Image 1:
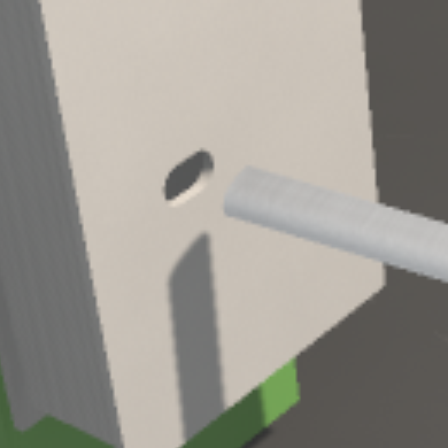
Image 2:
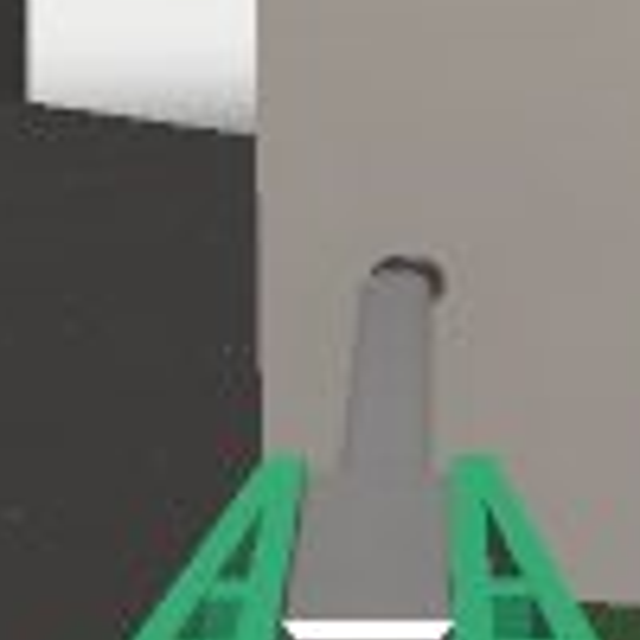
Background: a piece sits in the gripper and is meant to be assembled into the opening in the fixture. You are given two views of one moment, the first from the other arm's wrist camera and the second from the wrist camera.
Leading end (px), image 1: (237, 190)
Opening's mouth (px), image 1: (189, 178)
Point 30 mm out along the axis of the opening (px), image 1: (368, 246)
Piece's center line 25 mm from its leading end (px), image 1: (416, 243)
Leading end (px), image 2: (395, 292)
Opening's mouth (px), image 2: (407, 281)
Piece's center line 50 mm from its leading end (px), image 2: (384, 481)
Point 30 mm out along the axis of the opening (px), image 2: (332, 340)
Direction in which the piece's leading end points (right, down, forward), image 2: [0.06, -0.28, 0.96]
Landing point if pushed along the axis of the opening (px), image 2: (412, 278)
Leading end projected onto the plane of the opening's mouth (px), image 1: (191, 173)
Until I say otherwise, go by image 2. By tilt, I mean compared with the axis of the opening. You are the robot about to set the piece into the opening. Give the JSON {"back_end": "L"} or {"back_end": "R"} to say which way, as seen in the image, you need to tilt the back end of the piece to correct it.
{"back_end": "L"}
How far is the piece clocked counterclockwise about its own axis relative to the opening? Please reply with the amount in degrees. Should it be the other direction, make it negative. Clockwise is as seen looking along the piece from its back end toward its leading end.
+0.3
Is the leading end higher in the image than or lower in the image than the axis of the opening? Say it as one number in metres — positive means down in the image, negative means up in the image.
-0.0004
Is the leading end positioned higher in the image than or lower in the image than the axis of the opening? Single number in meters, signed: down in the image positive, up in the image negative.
-0.0004
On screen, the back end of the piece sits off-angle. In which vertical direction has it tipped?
Down
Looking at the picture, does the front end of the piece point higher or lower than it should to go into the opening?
higher
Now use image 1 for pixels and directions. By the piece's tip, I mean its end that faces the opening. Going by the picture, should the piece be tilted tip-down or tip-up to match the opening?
tip-up
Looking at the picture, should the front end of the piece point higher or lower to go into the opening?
higher
